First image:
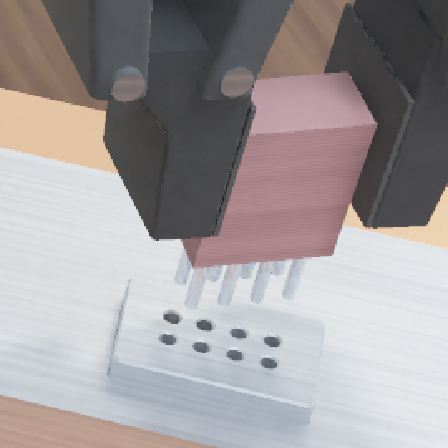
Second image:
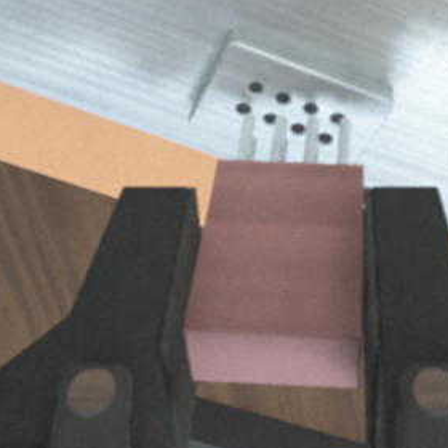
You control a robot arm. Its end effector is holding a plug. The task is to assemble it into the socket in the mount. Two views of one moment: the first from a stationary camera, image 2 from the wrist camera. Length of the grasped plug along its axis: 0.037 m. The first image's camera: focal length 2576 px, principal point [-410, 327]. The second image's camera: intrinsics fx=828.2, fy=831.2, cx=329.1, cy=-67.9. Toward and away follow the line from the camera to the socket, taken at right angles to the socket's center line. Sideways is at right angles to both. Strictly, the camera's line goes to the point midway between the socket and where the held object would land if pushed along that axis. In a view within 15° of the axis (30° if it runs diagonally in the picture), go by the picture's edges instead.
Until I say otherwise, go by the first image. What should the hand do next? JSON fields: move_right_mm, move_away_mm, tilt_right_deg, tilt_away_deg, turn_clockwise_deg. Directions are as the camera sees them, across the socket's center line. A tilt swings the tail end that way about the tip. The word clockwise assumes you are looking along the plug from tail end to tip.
{"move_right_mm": 0.3, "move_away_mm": -3.7, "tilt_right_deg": 0, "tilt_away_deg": 4, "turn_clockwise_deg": 26}
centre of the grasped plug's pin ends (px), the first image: [234, 287]
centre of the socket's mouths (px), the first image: [220, 339]
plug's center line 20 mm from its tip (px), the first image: [263, 191]
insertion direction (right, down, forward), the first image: [-0.06, 0.73, 0.68]
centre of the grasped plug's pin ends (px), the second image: [297, 131]
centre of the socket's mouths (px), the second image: [290, 114]
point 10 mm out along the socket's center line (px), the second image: [287, 158]
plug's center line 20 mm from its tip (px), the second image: [286, 239]
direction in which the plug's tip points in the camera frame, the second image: [0.05, -0.56, 0.83]
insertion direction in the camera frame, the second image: [0.01, -0.51, 0.86]
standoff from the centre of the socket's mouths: 7 mm
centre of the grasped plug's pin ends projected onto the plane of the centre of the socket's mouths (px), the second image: [299, 99]
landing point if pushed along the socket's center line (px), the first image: [223, 323]
